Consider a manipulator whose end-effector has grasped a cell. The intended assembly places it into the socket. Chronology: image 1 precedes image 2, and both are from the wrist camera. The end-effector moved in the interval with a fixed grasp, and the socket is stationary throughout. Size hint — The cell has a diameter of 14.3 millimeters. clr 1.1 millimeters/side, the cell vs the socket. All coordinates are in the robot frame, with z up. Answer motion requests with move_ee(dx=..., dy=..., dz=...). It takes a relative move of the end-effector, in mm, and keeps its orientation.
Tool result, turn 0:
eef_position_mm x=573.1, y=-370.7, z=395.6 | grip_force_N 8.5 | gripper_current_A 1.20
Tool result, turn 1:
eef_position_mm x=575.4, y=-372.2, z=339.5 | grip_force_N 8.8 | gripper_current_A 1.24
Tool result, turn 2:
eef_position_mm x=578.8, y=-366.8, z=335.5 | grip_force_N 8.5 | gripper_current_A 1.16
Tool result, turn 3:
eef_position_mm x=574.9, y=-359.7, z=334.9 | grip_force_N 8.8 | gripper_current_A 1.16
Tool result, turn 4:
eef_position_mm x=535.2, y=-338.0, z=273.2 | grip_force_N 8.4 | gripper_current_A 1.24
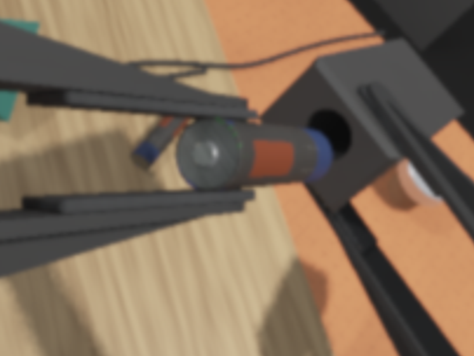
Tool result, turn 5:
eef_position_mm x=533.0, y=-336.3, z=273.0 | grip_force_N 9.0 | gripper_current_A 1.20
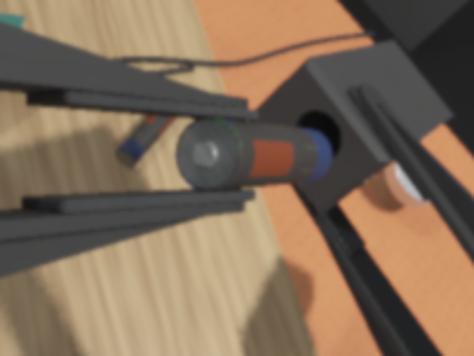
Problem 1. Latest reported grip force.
9.0 N
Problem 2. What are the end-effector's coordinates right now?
x=533.0, y=-336.3, z=273.0
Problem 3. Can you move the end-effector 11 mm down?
move_ee(dx=0.0, dy=0.0, dz=-11.0)
